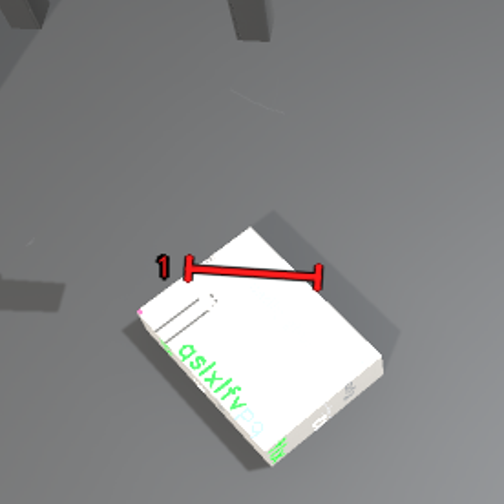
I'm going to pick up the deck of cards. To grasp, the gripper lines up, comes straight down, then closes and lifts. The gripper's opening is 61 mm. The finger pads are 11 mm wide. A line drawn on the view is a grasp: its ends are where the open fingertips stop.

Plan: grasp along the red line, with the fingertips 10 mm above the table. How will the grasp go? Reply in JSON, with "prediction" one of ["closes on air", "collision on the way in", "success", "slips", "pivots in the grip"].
{"prediction": "slips"}
